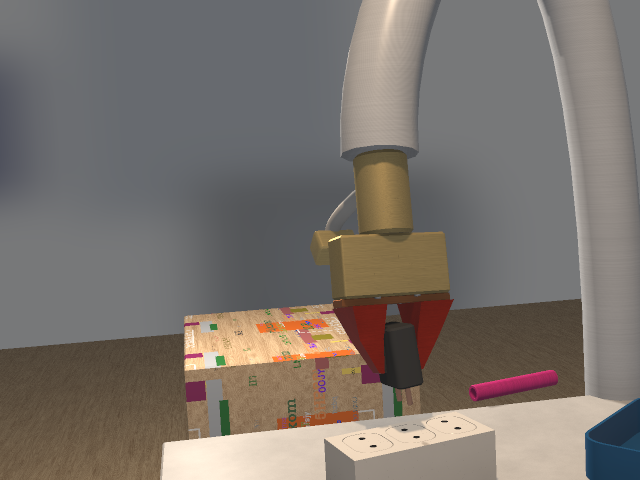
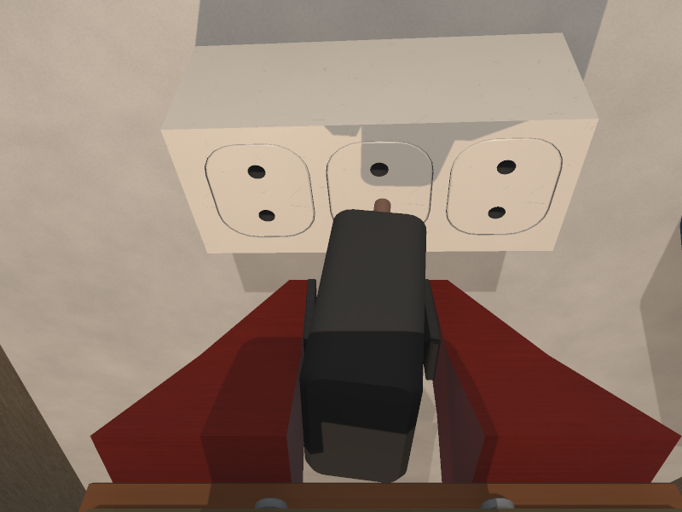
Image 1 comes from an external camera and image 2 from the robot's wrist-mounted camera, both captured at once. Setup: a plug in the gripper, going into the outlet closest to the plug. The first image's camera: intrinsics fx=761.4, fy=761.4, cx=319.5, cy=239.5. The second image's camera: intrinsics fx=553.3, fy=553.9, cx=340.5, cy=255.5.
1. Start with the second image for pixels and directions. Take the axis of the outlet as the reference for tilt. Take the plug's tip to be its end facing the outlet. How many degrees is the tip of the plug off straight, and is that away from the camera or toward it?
7°, away from the camera
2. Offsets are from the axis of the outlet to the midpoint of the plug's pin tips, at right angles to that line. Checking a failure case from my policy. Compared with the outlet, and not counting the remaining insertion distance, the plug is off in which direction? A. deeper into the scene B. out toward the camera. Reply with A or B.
B
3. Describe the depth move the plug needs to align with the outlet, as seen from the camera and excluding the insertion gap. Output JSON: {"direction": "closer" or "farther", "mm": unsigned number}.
{"direction": "farther", "mm": 7}
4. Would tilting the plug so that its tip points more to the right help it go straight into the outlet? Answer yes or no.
no
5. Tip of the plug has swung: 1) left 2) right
2
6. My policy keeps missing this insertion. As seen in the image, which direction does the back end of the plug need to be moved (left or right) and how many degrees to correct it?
Right, 4 degrees
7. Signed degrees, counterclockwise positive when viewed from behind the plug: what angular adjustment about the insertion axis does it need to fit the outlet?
+4
